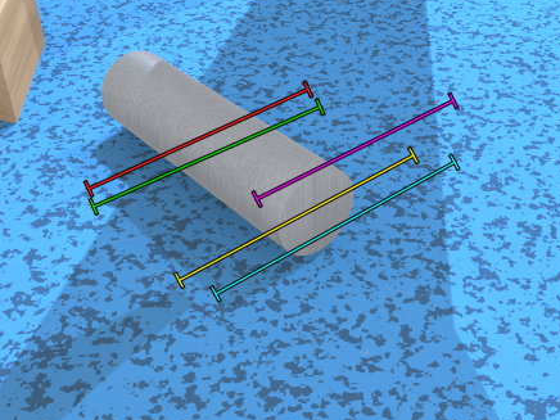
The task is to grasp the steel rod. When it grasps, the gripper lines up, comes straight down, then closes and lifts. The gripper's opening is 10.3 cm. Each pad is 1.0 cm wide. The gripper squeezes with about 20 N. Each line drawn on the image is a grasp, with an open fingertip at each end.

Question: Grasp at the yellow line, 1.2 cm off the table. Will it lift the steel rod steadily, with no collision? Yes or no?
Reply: No
